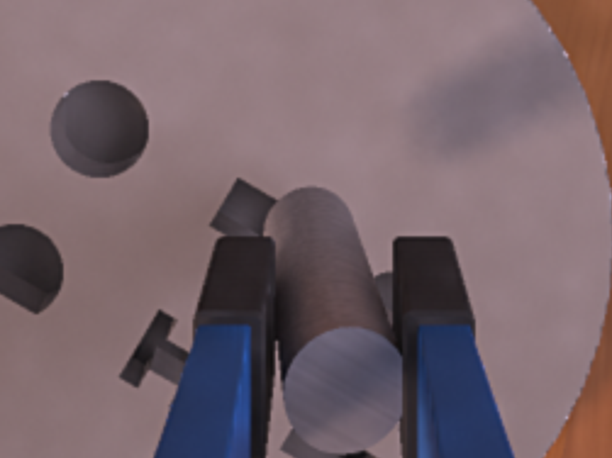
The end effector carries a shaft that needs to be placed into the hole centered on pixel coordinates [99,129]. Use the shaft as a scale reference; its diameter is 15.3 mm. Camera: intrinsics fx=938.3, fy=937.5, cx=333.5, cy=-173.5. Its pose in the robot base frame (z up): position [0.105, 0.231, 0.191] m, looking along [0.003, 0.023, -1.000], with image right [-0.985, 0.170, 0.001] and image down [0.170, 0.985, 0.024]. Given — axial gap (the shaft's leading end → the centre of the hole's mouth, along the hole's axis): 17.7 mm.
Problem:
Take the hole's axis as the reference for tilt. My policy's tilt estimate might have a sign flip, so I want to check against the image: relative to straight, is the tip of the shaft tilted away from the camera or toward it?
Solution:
The tip is tilted away from the camera.
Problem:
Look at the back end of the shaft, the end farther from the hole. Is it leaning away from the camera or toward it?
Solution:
Toward it
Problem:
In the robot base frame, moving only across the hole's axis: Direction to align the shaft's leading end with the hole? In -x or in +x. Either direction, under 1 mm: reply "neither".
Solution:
+x
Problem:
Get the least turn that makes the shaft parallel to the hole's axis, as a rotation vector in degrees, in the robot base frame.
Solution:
[0, 7, 0]
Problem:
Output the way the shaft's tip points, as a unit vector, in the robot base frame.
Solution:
[0.13, 0.00, -0.99]
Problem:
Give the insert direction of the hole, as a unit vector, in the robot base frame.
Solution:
[0.00, 0.00, -1.00]
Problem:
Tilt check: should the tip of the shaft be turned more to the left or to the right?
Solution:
right
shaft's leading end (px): (309, 232)
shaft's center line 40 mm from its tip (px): (341, 368)
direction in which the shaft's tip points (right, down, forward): [-0.13, 0.00, 0.99]
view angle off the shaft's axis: 24 degrees
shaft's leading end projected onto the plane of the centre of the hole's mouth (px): (311, 188)
